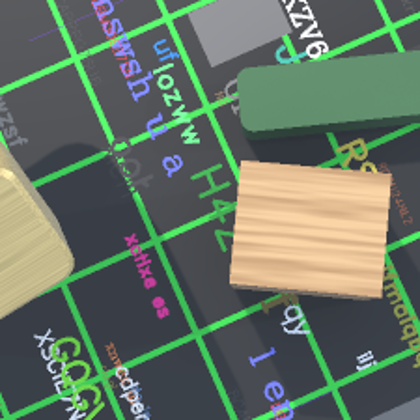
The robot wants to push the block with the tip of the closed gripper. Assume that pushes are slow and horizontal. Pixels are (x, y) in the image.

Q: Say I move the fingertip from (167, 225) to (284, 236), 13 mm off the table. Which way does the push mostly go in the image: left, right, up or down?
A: right

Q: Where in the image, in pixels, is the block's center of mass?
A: (306, 235)

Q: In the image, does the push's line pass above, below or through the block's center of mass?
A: Through it

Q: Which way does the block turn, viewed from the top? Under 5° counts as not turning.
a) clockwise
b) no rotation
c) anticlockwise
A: b
